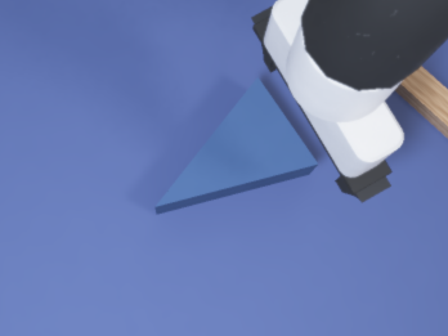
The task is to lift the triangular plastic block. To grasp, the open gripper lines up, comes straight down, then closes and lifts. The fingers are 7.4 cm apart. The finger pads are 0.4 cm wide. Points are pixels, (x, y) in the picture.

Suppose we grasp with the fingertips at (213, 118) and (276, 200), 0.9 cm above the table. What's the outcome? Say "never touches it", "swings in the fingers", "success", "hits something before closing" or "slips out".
success
